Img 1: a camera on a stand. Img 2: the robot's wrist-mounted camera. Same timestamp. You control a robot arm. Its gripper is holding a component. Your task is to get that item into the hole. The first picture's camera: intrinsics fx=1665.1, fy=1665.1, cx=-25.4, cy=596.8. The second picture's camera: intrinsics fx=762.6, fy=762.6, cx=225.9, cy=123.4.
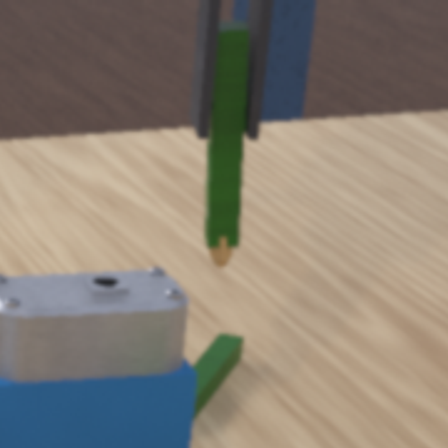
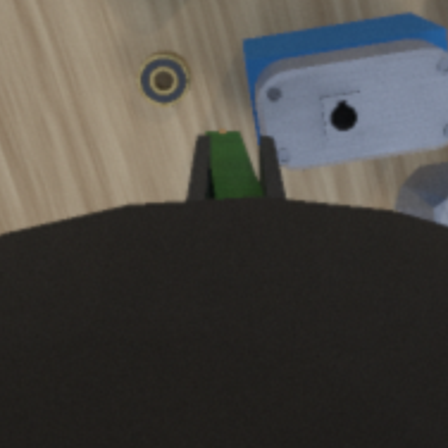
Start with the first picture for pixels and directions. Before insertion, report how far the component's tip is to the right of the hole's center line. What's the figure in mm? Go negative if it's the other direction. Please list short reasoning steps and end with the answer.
Tip at [220, 265], hole at [105, 281]
Gap along the axis ≈ 3.3 mm
Pushed straight in, it lands at [219, 275]
Its miss has a component of 112.8 px right
Scale that way ≈ 3.4 px/mm
Offset = 112.8 / 3.4 = 33.2 mm
=> 33.2

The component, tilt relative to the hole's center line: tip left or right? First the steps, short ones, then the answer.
Tip at [220, 265]
50 mm back along its center line: [227, 97]
If it were straight, that would be at [237, 94]
The difference has a component of 10.5 px left
At about 3.6 px/mm, that's 10.5 / 3.6 = 2.9 mm
Its back end leans asin(2.9 / 50) = 3° that way, so its tip points right
=> right

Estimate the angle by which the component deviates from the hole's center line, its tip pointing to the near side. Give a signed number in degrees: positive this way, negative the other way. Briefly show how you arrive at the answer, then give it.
If it were straight, the component would be seen about 70° from end-on
It's seen about 67° from end-on
Its back end leans 70 - 67 = 3° to the near side, so its tip points to the far side
=> -3

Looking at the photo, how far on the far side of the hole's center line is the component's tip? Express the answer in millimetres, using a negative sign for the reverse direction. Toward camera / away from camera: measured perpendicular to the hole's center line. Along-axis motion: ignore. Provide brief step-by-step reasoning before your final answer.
The first picture: tip at [220, 265], hole at [105, 281]
The second picture: tip at [220, 141], hole at [343, 117]
Let g be the gap along the axis, d the offset away from the first picture's camera, and s the offset to the right in the first picture
s ≈ 33.2 mm
In the first picture it looks 6.5 mm out along the axis: 0.94 g + 0.35 d - 0.01 s = 6.5
In the second picture it looks -32.4 mm across the axis (right is positive): -0.65 d - 0.76 s = -32.4
Solving: g = 3.2 mm, d = 11.0 mm
=> 11.0
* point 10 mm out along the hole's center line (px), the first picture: [107, 248]
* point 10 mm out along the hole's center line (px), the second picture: [349, 126]
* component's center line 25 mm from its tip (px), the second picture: [226, 163]
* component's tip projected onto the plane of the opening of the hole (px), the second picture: [221, 138]
